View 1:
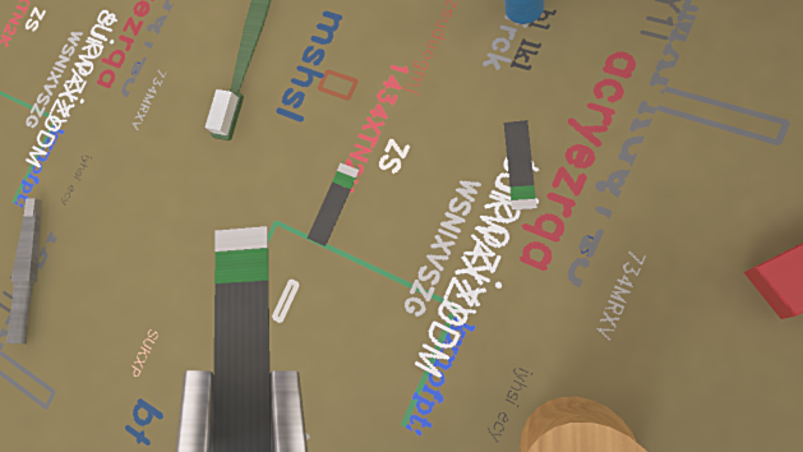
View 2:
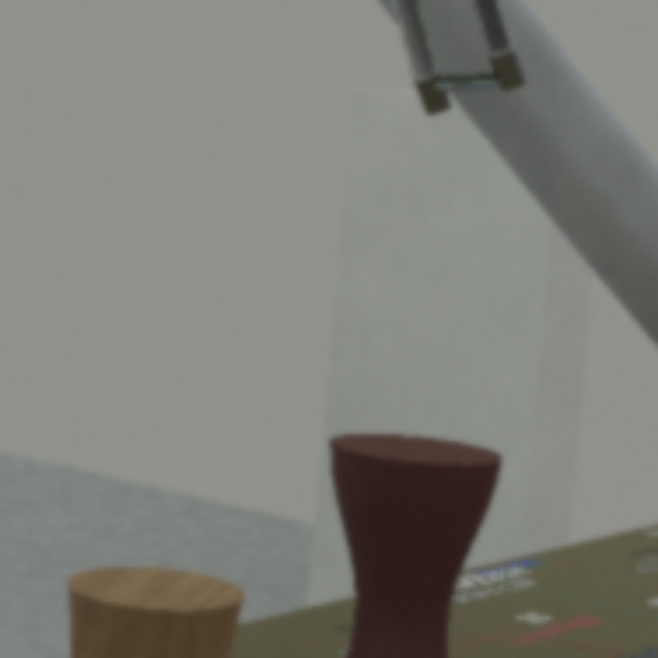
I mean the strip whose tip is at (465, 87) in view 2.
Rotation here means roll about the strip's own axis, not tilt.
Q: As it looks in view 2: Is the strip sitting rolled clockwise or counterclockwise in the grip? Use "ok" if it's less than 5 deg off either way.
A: Clockwise
